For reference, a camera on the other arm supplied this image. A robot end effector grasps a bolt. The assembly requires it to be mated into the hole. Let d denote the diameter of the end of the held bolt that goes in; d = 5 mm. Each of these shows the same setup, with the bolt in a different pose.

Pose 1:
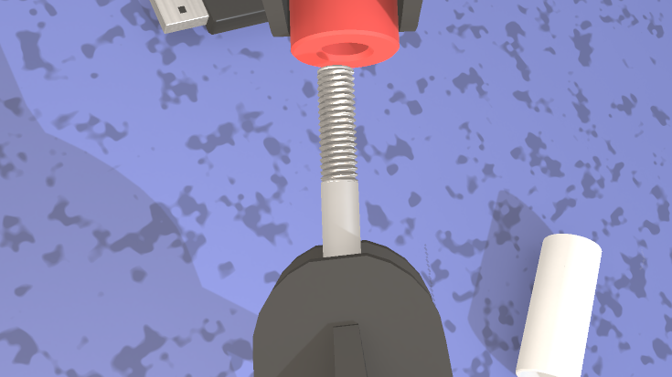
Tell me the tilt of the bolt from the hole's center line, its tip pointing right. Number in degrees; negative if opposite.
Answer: 0

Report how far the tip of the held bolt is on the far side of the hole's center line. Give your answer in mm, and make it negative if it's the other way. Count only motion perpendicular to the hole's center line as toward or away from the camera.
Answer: 0.1

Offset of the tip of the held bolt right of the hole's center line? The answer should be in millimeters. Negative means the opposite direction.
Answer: -1.4
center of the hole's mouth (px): x=345, y=52

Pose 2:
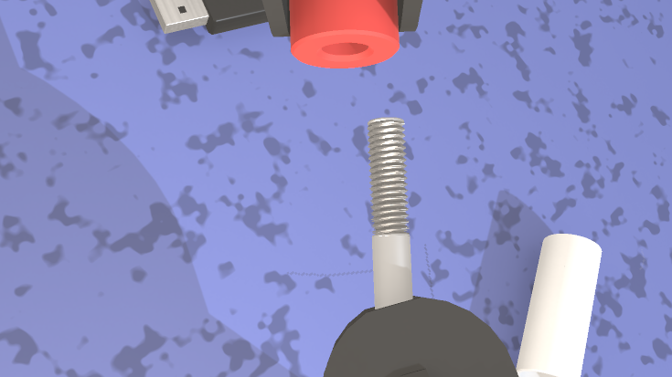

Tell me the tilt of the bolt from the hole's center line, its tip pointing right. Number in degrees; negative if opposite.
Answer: 0

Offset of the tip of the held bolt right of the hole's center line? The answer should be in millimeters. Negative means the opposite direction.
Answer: 4.9
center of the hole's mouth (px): x=345, y=52

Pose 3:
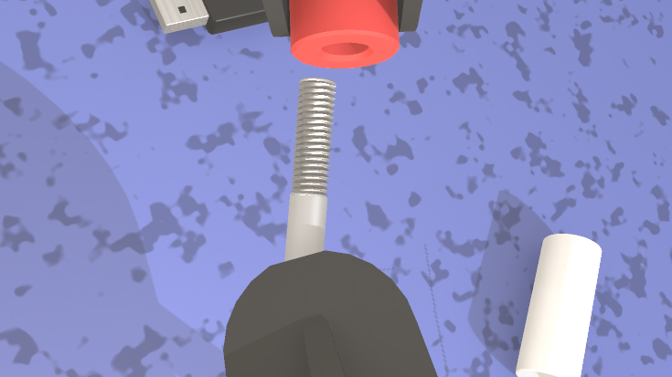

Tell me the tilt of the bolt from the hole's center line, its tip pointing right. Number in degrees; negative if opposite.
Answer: 6

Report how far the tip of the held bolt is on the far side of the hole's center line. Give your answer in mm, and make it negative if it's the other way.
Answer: -0.4

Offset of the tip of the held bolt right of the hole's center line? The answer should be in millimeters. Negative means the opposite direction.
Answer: -3.7
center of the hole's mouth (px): x=345, y=52

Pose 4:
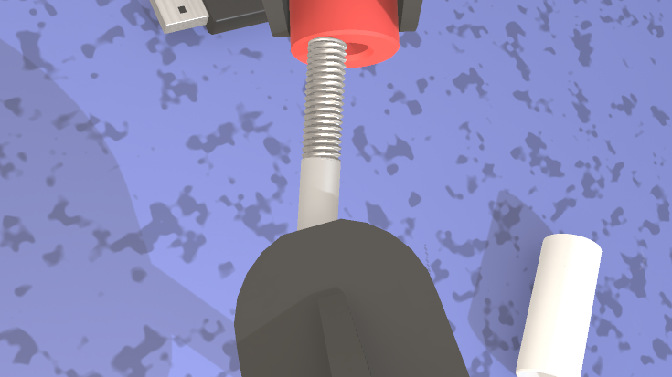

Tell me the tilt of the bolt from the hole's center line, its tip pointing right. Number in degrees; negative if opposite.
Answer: 5

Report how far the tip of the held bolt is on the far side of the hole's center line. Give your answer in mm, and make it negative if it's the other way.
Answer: -4.7

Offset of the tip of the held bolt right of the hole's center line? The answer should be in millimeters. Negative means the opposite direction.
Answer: -2.2
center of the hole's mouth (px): x=345, y=52
